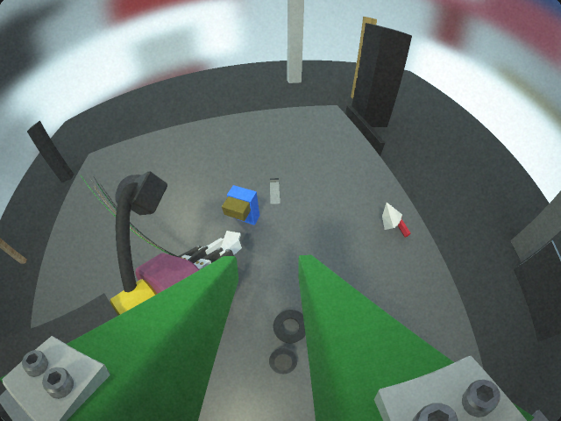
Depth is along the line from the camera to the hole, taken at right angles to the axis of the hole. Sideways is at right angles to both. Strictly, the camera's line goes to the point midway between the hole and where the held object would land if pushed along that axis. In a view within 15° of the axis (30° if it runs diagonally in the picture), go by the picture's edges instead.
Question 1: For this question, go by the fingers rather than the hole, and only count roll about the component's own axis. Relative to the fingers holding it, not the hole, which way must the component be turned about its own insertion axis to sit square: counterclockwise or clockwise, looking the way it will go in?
Counterclockwise
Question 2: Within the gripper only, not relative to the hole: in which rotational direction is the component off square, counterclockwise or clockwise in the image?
Clockwise
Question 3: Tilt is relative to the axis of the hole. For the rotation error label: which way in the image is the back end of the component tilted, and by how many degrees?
Right, 9°
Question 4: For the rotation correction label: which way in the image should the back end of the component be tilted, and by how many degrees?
Left, 9°
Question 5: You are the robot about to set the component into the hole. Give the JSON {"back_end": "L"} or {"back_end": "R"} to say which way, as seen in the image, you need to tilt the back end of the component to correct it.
{"back_end": "L"}
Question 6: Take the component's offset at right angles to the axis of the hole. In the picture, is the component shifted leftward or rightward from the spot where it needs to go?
It's shifted rightward.
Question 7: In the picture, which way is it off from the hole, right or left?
right
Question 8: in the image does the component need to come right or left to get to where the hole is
left
